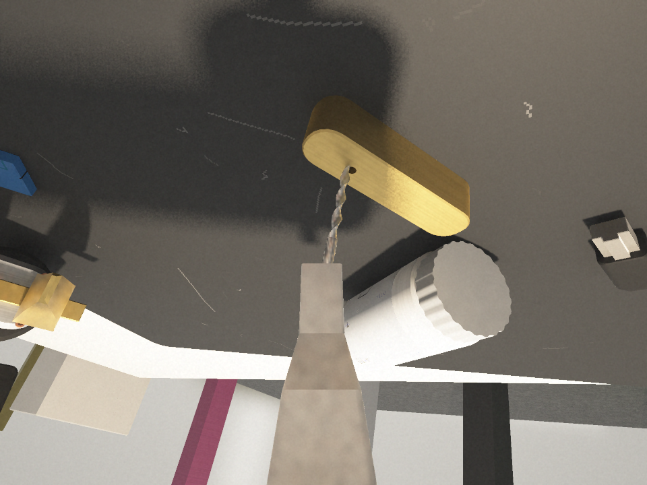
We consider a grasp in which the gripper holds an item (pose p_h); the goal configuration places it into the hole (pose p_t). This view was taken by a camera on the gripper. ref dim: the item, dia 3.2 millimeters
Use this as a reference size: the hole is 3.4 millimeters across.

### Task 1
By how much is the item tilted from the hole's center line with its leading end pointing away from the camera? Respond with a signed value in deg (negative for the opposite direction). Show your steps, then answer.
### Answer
If it were straight, the item would be seen about 48° from end-on
It's seen about 48° from end-on
Its tail end leans 48 - 48 = 0°
Answer: 0
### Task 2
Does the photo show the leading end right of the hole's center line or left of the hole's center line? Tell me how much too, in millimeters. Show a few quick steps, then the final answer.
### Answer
Leading end at (347, 167), hole at (351, 170)
Gap along the axis ≈ 0.1 mm
Pushed straight in, it lands at (347, 167)
Its miss has a component of 4.3 px left
Scale that way ≈ 3.0 px/mm
Offset = 4.3 / 3.0 = 1.4 mm
Answer: 1.4 mm left
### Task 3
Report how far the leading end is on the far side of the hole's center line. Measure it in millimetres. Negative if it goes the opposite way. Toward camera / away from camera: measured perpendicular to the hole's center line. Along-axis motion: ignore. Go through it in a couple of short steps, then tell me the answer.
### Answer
Leading end at (347, 167), hole at (351, 170)
Gap along the axis ≈ 0.1 mm
Pushed straight in, it lands at (347, 167)
Its miss has a component of 2.3 px towards the camera
Scale that way ≈ 2.06 px/mm
Offset = 2.3 / 2.06 = 1.1 mm
Answer: -1.1
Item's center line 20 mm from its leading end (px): (337, 215)
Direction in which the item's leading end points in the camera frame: [0.19, -0.84, 0.51]
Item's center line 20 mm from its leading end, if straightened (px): (337, 215)
